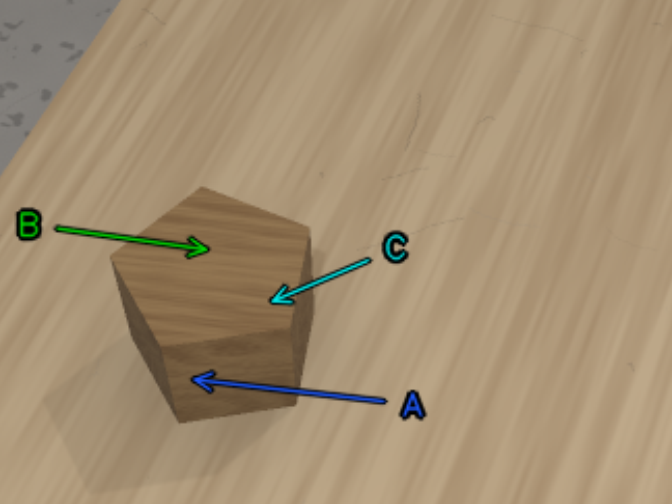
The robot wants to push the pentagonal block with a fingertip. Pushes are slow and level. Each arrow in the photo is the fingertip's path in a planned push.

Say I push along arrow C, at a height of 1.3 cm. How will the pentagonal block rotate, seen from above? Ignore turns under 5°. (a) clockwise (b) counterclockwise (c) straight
c
